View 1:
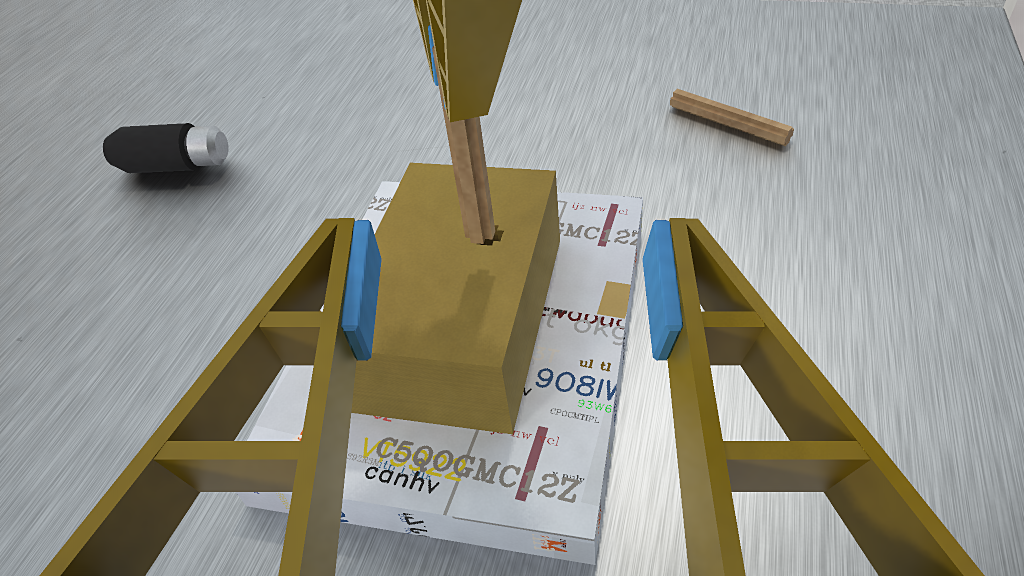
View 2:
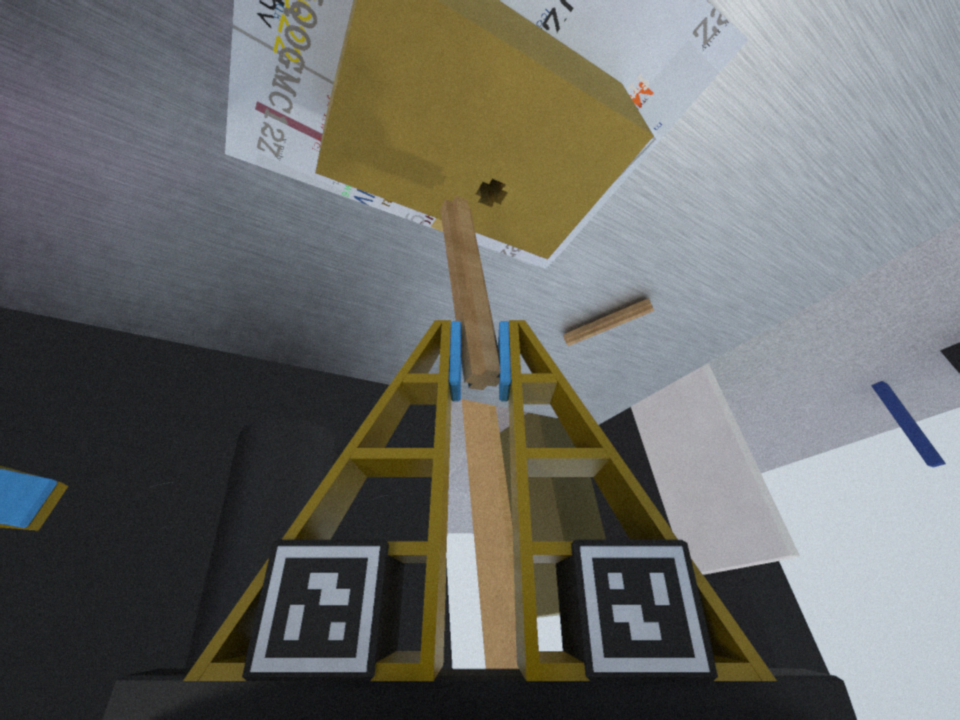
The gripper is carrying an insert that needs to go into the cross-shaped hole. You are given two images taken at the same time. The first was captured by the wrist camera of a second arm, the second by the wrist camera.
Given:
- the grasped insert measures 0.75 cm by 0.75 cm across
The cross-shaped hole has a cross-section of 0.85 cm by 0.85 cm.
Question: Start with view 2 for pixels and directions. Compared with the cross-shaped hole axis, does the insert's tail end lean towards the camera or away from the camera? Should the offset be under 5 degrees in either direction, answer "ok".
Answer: ok
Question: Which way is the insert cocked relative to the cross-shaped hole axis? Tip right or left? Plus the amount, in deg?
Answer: 2.0 degrees left
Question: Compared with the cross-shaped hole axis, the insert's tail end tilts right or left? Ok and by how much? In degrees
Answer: 2.0 degrees right
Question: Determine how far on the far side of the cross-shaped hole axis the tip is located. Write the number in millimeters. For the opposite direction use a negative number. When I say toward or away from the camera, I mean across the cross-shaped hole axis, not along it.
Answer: -5
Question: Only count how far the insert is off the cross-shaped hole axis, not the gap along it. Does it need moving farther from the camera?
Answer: Yes.
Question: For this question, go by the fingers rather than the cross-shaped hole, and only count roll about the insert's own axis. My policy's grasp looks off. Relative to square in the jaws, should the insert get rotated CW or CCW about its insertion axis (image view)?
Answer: CCW
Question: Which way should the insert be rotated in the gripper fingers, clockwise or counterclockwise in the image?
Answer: Counterclockwise
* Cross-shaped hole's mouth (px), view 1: [487, 234]
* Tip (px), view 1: [480, 234]
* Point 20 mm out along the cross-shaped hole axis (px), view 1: [479, 179]
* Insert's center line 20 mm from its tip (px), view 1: [470, 172]
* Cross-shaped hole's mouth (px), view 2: [491, 193]
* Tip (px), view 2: [455, 208]
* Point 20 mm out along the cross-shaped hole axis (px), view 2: [500, 239]
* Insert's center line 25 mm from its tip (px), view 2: [466, 276]
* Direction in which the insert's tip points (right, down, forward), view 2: [-0.14, -0.84, 0.53]
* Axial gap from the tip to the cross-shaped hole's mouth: 11 mm
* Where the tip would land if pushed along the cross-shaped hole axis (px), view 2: [452, 184]
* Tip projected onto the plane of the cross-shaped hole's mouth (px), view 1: [485, 263]
